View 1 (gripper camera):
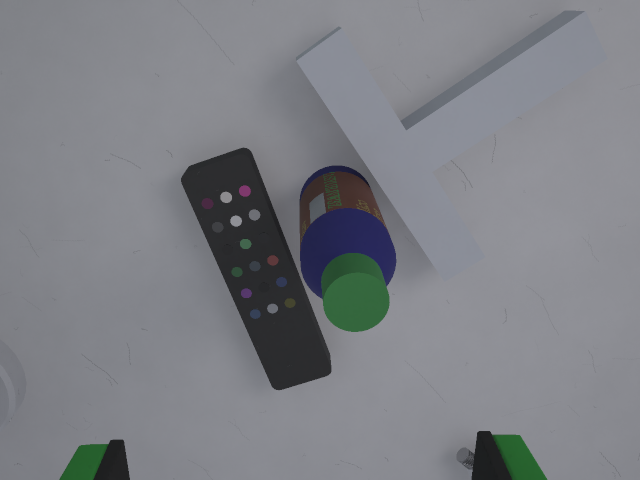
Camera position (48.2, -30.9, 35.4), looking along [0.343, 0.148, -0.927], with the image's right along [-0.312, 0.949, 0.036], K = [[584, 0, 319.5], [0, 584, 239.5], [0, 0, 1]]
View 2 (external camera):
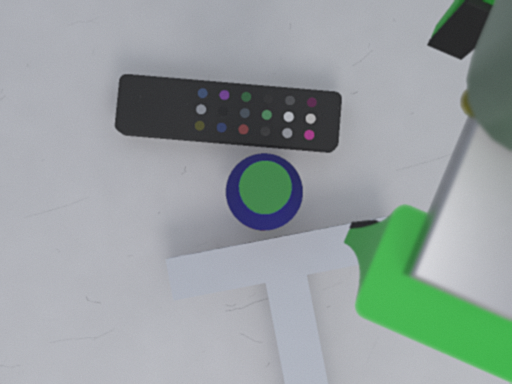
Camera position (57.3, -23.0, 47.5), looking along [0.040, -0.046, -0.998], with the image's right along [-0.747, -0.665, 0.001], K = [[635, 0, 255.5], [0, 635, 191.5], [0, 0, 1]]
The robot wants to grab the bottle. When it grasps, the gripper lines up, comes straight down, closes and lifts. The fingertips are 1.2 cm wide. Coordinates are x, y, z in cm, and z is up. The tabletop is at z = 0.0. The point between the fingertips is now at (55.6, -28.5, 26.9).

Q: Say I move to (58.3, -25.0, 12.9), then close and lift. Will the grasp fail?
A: No

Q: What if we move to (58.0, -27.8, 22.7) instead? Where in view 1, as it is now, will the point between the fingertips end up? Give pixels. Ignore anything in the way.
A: (298, 421)

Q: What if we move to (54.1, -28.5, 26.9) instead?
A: (328, 395)
